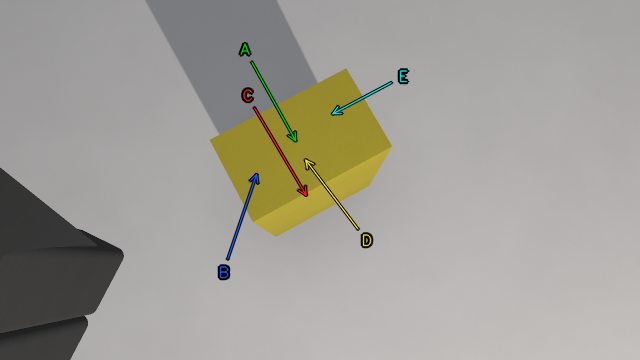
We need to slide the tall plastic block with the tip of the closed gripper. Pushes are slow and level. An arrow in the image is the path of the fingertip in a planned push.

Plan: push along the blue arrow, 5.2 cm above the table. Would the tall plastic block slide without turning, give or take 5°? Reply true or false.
false
